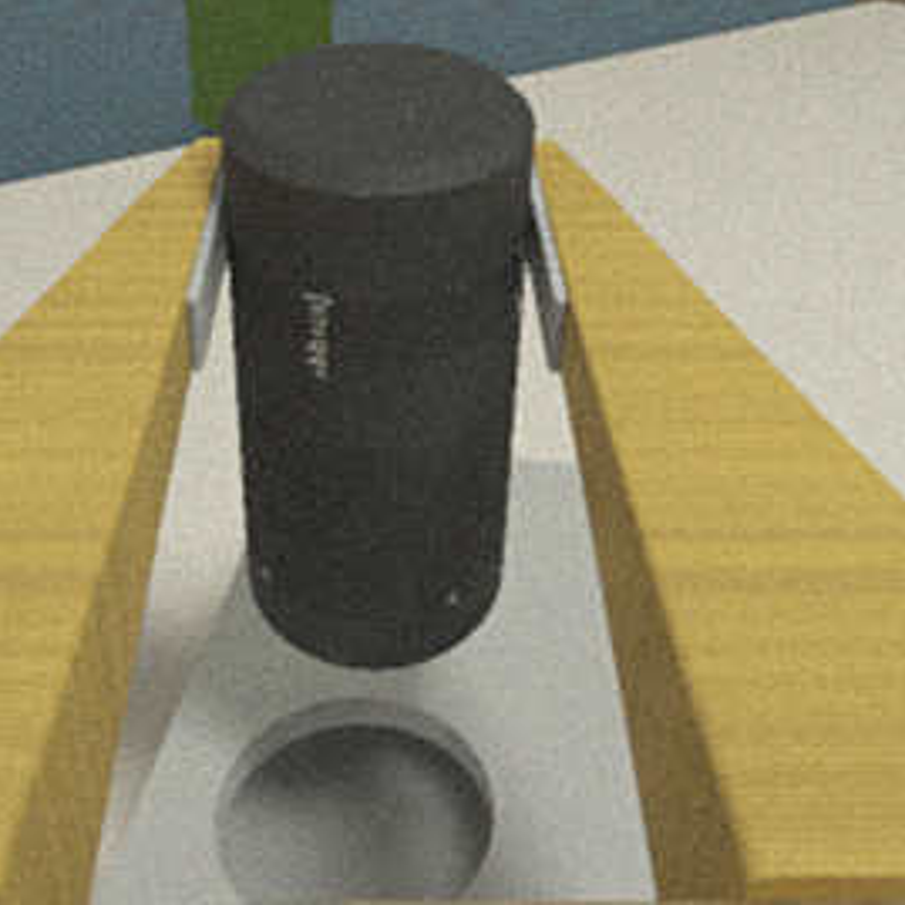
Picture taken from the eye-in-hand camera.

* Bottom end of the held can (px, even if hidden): (375, 568)
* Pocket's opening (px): (354, 806)
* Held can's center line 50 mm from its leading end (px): (377, 244)
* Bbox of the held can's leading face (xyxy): [265, 486, 486, 667]
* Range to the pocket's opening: 16.9 cm
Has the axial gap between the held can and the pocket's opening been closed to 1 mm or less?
No
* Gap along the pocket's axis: 0.025 m
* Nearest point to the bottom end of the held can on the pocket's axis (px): (347, 642)
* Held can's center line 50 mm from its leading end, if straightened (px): (364, 208)
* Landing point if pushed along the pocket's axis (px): (380, 722)
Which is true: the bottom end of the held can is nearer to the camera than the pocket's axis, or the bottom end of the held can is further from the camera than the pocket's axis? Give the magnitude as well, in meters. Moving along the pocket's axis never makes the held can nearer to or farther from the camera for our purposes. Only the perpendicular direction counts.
Further, 0.013 m
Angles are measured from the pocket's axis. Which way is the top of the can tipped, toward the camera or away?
toward
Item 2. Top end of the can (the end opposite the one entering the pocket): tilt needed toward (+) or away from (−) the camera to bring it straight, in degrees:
-10°
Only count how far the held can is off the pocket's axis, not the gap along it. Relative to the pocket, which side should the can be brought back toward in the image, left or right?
Left
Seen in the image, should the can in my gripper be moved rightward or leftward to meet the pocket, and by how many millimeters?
Leftward, 4 mm
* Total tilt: 10°
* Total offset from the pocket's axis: 0.013 m
